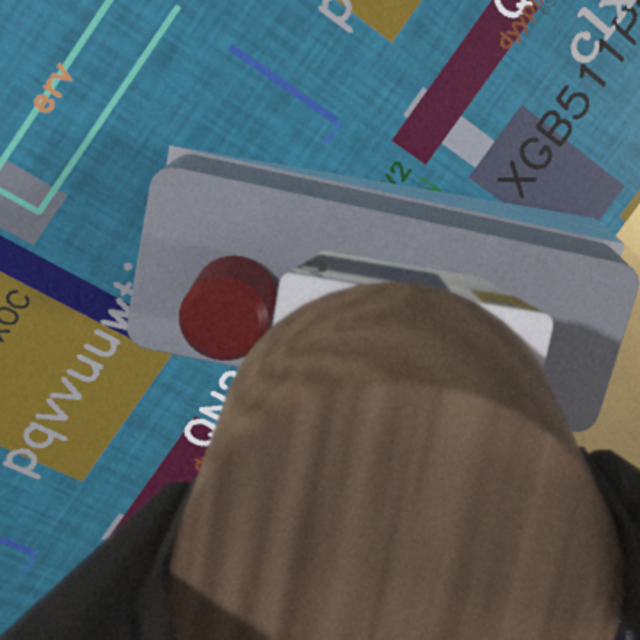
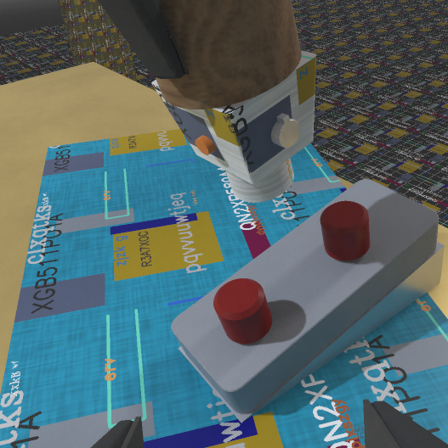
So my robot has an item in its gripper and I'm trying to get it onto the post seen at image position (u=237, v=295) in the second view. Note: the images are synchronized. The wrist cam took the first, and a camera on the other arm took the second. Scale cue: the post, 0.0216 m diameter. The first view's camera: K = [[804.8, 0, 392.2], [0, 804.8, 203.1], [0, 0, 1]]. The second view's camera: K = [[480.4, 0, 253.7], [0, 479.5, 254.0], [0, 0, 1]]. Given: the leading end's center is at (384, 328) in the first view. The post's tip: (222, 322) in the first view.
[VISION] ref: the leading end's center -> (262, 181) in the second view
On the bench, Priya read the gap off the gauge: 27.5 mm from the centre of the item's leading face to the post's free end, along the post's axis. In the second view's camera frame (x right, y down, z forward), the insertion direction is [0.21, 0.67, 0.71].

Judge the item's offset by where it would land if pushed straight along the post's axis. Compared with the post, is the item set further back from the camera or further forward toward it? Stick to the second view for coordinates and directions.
Further back

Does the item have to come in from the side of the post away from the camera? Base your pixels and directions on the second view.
Yes

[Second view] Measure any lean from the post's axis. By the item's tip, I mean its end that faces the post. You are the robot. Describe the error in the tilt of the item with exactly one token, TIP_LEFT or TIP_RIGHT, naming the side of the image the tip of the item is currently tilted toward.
TIP_RIGHT

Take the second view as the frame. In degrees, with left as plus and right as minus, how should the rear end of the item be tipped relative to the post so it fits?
-1.6°

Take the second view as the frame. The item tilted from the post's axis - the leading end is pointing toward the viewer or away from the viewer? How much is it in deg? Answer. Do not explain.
1.4° toward

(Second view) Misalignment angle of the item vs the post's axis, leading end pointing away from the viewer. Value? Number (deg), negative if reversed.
-1.4

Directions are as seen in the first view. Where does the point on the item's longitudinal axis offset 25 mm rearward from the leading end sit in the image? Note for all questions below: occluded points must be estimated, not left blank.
(386, 377)

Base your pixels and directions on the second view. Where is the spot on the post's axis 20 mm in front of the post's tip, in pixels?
(225, 263)

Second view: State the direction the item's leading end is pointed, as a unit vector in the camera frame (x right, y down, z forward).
[0.24, 0.67, 0.70]

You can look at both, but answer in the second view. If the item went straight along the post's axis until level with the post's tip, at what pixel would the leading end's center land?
(274, 228)

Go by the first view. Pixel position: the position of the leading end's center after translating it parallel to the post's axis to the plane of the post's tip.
(381, 284)

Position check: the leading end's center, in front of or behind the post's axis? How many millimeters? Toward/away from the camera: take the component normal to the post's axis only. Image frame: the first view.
18 mm in front

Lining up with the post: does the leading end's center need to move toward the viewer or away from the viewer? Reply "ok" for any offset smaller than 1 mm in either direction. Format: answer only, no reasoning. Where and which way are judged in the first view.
Away
